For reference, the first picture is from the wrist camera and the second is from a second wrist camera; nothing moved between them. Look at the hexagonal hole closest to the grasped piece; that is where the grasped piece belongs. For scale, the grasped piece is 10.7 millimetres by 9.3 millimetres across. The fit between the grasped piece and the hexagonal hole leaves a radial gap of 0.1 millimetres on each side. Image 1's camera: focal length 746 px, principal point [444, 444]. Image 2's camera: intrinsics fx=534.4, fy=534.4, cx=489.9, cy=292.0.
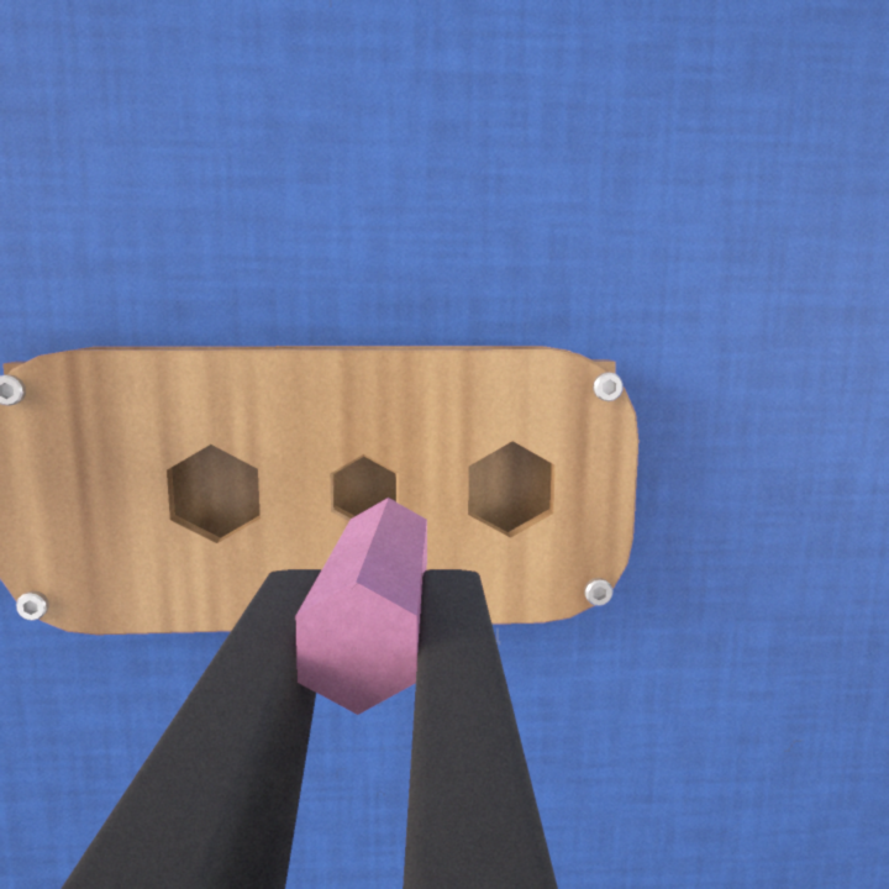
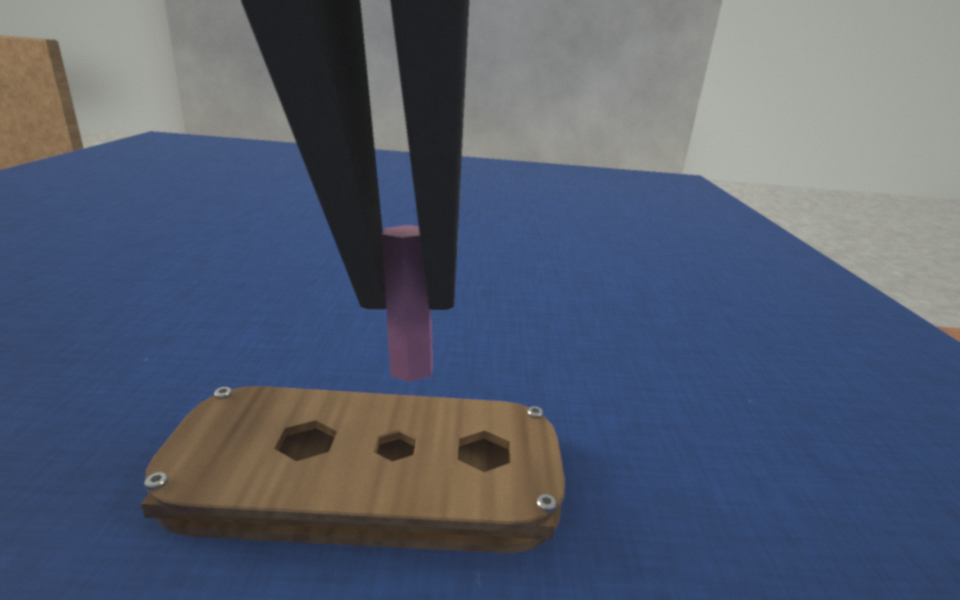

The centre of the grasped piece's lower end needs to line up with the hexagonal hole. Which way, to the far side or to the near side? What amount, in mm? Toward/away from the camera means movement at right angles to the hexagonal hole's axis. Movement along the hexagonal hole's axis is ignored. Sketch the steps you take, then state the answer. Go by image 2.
Image 2: tip at [412, 370], hexagonal hole at [395, 445]
Image 1: tip at [388, 541], hexagonal hole at [364, 492]
Let g be the gap along the axis, d the offset away from image 2's camera, and s the offset to the right in image 2
s ≈ 3.7 mm
In image 2 it looks 16.7 mm out along the axis: 0.75 g + 0.66 d - 0.01 s = 16.7
In image 1 it looks 5.5 mm out along the axis: 0.26 g - 0.93 d - 0.28 s = 5.5
Solving: g = 22.9 mm, d = -0.6 mm
Final answer: Far side, 0.6 mm

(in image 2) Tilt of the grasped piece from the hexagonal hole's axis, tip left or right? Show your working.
Tip at [412, 370]
30 mm back along its center line: [406, 247]
If it were straight, that would be at [414, 250]
The difference has a component of 8.1 px left
At about 4.74 px/mm, that's 8.1 / 4.74 = 1.7 mm
Its back end leans asin(1.7 / 30) = 3° that way, so its tip points right
Final answer: Right

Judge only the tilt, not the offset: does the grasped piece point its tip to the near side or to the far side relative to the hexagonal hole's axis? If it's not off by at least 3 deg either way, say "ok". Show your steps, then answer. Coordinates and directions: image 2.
Tip at [412, 370]
30 mm back along its center line: [406, 247]
If it were straight, that would be at [414, 250]
The difference has a component of 4.3 px to the far side
At about 1.68 px/mm, that's 4.3 / 1.68 = 2.6 mm
Its back end leans asin(2.6 / 30) = 5° that way, so its tip points to the near side
Final answer: Near side

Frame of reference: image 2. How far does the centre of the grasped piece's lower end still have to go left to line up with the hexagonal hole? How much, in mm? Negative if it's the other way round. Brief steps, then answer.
Tip at [412, 370], hexagonal hole at [395, 445]
Gap along the axis ≈ 22.8 mm
Pushed straight in, it lands at [410, 446]
Its miss has a component of 14.9 px right
Scale that way ≈ 4.01 px/mm
Offset = 14.9 / 4.01 = 3.7 mm
Final answer: 3.7
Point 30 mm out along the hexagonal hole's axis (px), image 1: [354, 561]
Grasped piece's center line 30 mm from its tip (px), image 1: [361, 632]
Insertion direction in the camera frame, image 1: [-0.07, -0.20, 0.98]
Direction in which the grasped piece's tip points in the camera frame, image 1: [0.00, -0.12, 0.99]
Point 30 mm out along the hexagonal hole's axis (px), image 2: [396, 342]
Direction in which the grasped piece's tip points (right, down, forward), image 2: [-0.01, 0.94, 0.35]
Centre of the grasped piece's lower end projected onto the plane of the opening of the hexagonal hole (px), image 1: [389, 492]
